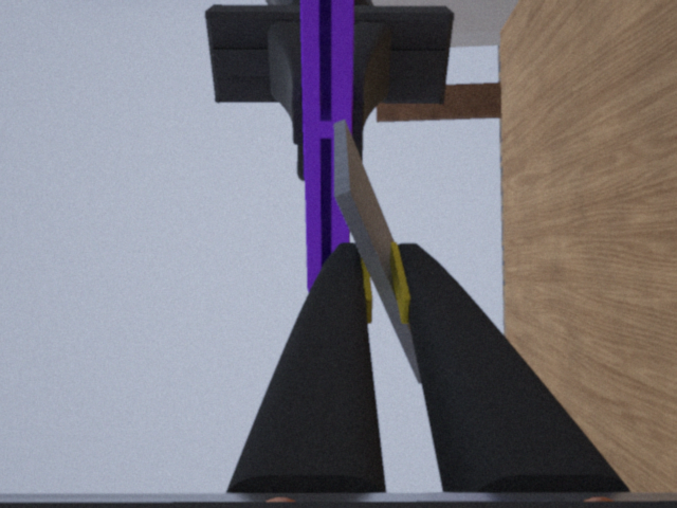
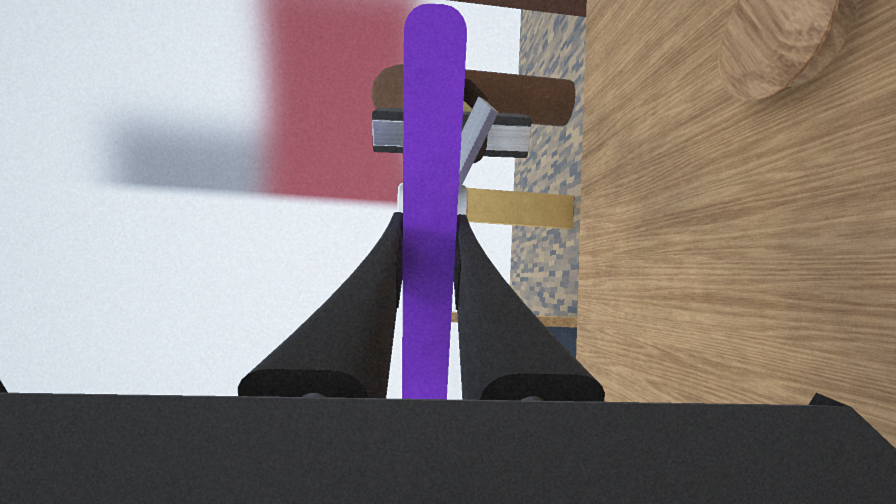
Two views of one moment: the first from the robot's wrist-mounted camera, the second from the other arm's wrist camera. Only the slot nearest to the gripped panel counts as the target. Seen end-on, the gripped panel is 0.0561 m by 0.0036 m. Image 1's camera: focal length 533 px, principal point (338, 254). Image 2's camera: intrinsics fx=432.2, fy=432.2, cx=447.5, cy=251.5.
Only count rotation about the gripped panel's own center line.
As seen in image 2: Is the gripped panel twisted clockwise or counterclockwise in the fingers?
Clockwise
